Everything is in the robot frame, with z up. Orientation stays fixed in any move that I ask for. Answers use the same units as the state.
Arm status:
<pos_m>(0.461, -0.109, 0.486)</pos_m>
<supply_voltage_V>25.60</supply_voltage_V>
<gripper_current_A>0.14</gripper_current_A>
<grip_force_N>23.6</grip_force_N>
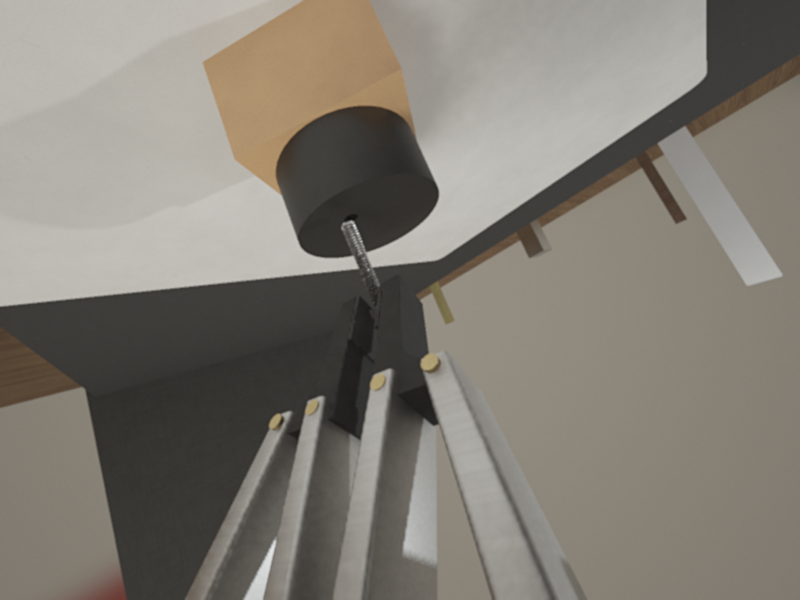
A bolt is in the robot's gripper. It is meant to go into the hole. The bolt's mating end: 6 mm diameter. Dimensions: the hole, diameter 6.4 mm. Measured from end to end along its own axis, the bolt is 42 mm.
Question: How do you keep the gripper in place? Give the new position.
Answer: (0.461, -0.109, 0.486)
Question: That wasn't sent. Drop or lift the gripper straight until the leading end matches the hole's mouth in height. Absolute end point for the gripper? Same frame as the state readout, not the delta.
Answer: (0.461, -0.109, 0.481)
